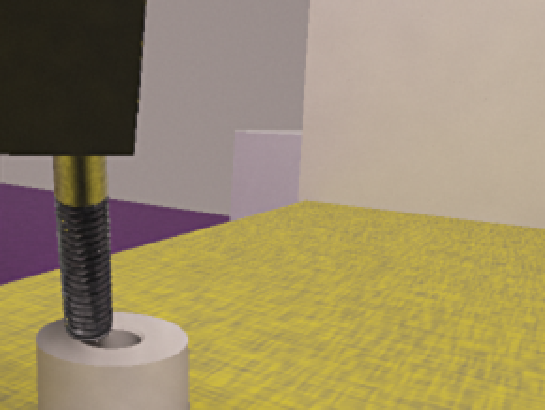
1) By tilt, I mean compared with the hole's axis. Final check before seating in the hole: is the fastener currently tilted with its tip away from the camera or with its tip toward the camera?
It is tilted with its tip 21° away from the camera.
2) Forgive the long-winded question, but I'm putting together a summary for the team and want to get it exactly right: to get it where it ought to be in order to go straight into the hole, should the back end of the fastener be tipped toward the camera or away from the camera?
Away
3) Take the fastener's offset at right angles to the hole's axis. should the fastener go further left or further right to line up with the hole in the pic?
further right
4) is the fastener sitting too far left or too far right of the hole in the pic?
too far left
